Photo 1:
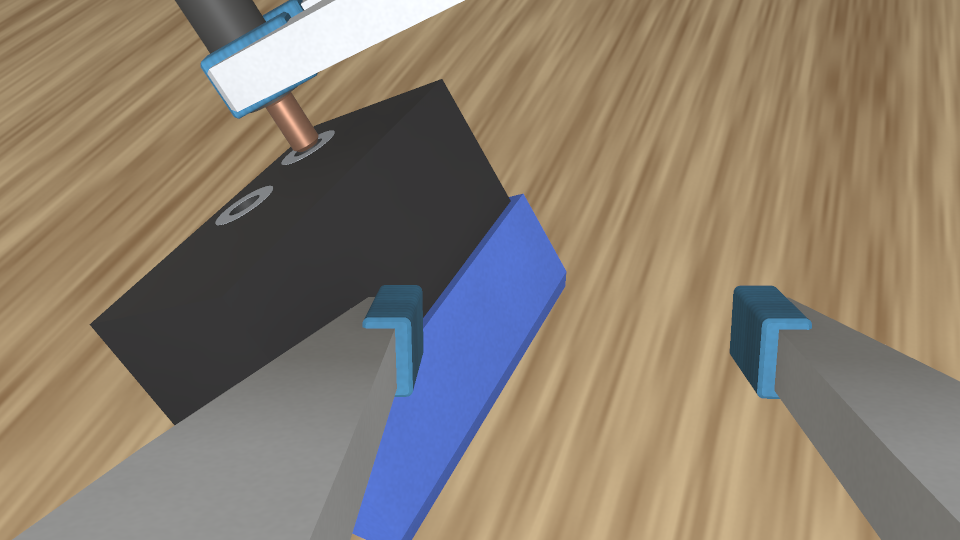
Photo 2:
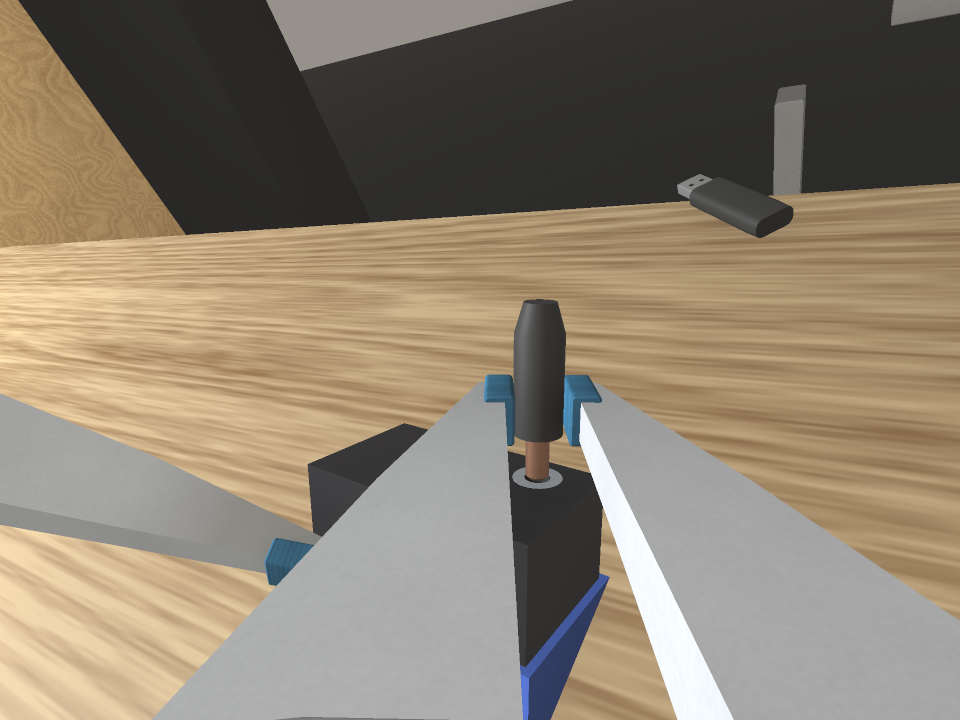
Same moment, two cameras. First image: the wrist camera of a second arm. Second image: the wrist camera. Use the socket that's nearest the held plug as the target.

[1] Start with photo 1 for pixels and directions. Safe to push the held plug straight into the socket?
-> Yes. It's lined up and straight, so slide it straight in.
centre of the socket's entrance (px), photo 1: x=308, y=147
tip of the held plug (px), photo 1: x=308, y=146
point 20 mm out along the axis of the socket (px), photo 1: x=247, y=54
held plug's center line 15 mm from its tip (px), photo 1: x=263, y=77
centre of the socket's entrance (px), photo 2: x=537, y=477
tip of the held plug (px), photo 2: x=536, y=477
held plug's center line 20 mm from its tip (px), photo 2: x=538, y=395
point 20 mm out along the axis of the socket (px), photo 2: x=539, y=395
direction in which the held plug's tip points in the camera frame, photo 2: [0.01, 0.97, 0.25]
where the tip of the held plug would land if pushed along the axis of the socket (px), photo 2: x=536, y=477
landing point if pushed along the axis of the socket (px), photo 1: x=308, y=147
